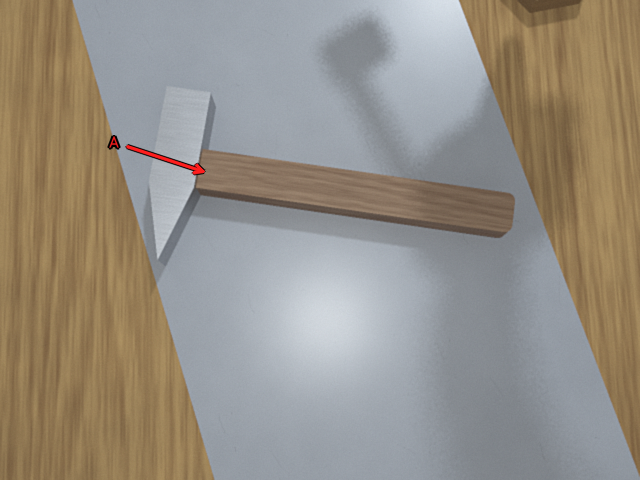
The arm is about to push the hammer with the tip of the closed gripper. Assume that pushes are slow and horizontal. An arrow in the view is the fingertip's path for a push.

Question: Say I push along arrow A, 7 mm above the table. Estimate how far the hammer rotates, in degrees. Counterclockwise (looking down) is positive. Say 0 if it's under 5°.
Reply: 0

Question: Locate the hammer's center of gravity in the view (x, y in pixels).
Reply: (198, 165)
